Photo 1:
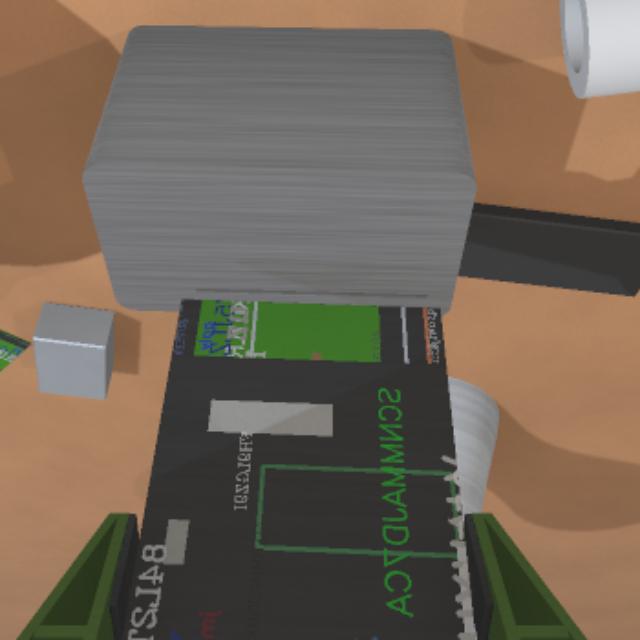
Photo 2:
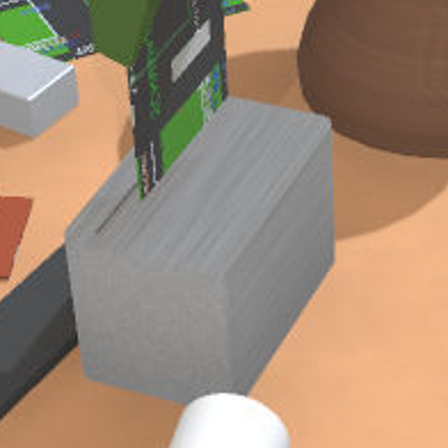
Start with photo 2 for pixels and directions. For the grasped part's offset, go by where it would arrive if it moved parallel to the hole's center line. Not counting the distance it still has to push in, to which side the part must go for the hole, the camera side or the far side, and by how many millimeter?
To the far side, 7.4 mm.
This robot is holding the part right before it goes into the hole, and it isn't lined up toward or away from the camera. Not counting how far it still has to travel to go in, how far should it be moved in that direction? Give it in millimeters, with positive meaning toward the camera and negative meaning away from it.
-7.4 mm
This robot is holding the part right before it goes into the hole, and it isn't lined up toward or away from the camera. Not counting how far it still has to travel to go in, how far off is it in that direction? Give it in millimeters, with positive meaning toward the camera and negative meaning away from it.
+7.4 mm
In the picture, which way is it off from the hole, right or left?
right
